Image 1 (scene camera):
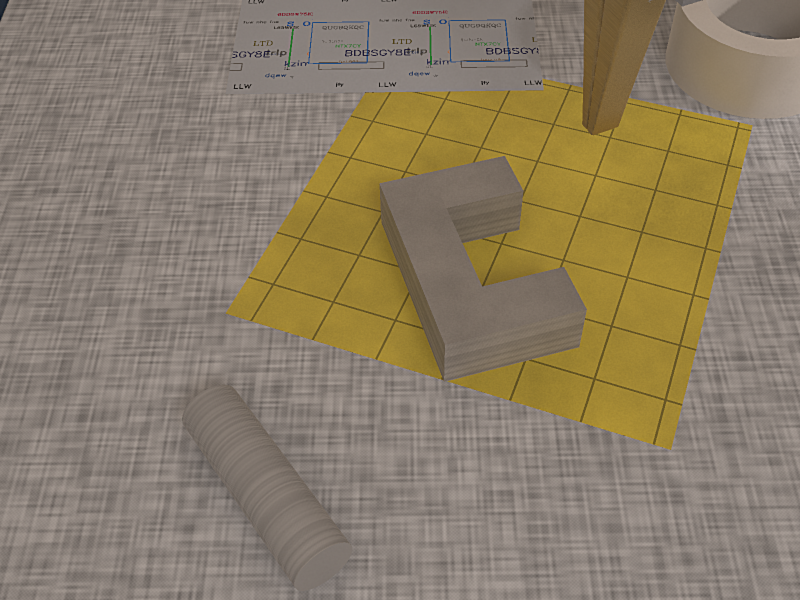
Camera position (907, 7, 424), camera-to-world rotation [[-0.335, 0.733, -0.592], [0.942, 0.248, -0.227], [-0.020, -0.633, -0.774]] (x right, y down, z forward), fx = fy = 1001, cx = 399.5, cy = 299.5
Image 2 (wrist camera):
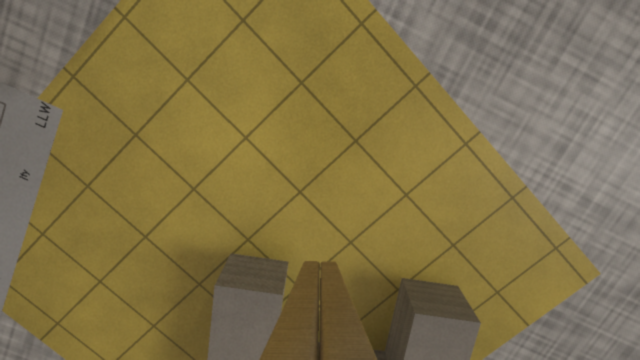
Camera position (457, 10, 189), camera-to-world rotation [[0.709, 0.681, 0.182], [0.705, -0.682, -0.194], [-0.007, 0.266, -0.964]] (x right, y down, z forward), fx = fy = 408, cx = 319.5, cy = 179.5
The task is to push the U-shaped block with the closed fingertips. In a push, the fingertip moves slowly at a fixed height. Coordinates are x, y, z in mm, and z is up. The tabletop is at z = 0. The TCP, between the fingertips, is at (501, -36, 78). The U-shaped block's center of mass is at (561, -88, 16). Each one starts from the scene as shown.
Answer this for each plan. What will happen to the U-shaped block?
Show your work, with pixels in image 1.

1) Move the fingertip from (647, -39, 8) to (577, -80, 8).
Center of mass: (465, 265)
Path: (507, 426) to (470, 300)
Looking along the push, its line passes 1 mm left of the center of mass.
That leaves almost no lever to turn it.
Answer: It slides along with almost no turn.

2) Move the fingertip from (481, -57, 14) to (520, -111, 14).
Center of mass: (465, 265)
Path: (556, 182) to (446, 207)
Looking along the push, its line passes 47 mm right of the center of mass.
Pushing on the right turns it counterclockwise.
Answer: It slides, and turns counterclockwise by about 30° (seen from above).

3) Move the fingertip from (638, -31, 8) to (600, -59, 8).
Center of mass: (465, 265)
Path: (530, 416) to (496, 342)
Looking along the push, its line passes 1 mm right of the center of mass.
That leaves almost no lever to turn it.
Answer: It slides along with almost no turn.
